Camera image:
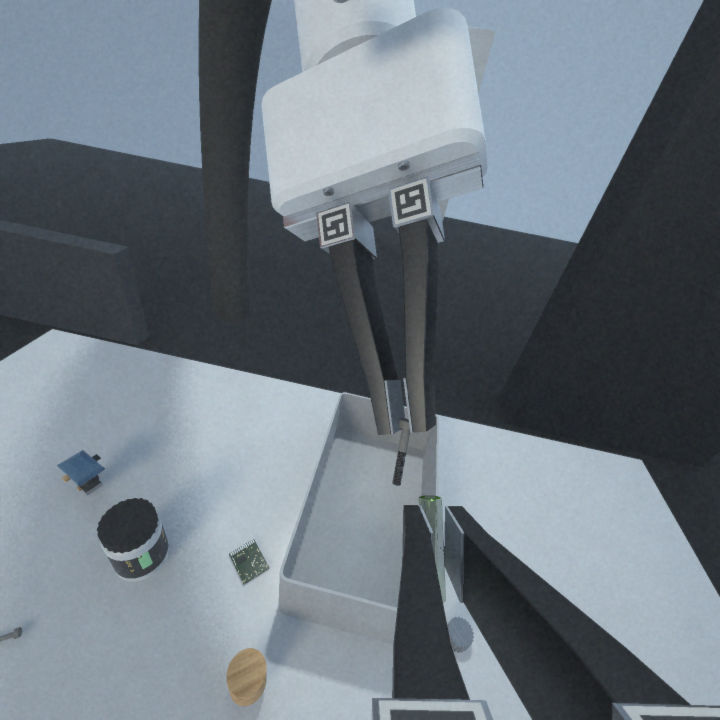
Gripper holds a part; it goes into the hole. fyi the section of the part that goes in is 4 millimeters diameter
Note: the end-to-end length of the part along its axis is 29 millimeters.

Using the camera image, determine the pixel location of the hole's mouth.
(430,497)
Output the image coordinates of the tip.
(396,484)
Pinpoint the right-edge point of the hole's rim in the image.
(435,497)
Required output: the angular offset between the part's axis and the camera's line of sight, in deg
71°
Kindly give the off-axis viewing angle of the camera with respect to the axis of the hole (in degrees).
79°
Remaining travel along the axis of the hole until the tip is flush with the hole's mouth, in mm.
1.7 mm
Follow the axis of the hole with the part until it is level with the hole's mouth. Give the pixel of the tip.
(396,488)
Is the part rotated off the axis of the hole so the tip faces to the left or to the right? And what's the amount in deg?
Left, 12°
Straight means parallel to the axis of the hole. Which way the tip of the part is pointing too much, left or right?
It points too much to the left.
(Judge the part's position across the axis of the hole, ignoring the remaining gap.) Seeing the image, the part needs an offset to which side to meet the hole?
The right
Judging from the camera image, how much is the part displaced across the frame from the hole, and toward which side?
13.7 mm toward the left
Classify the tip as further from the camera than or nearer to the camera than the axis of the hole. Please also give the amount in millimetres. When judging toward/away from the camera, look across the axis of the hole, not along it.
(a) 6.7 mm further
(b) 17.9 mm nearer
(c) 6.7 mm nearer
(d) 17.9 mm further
d
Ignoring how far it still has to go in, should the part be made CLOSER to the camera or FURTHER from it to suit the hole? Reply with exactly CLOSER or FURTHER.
CLOSER
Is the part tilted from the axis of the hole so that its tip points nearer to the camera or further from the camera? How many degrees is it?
Further, 10°
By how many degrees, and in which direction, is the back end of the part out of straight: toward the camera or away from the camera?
10°, toward the camera
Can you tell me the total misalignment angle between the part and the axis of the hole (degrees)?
15°
